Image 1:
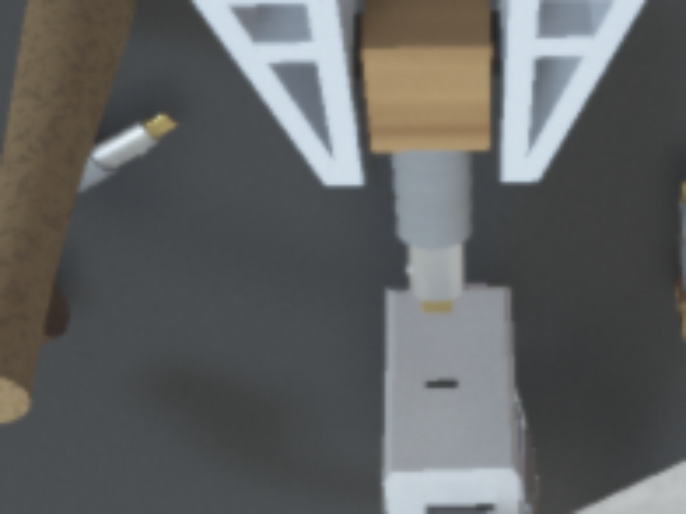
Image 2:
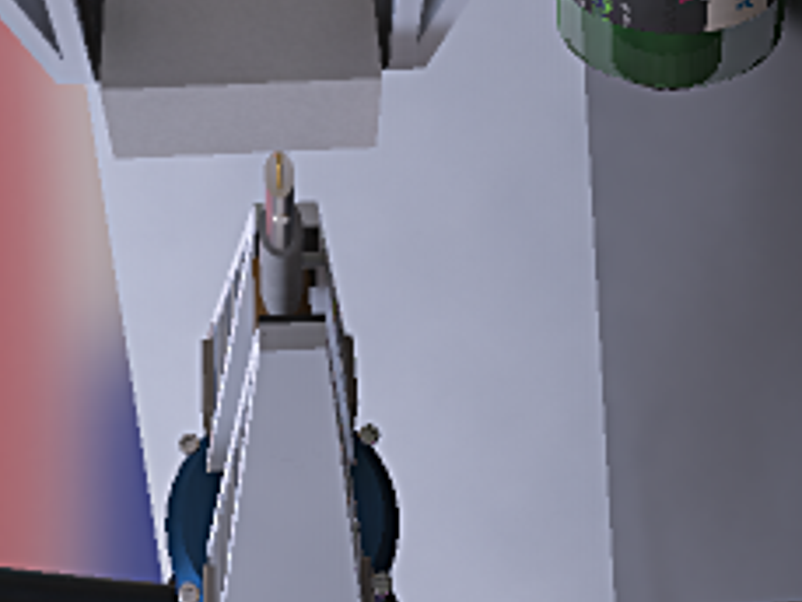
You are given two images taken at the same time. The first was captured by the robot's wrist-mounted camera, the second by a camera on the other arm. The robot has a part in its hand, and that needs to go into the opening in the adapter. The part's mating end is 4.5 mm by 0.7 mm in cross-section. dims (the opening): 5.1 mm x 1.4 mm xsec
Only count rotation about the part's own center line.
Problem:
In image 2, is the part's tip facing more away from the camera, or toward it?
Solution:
toward
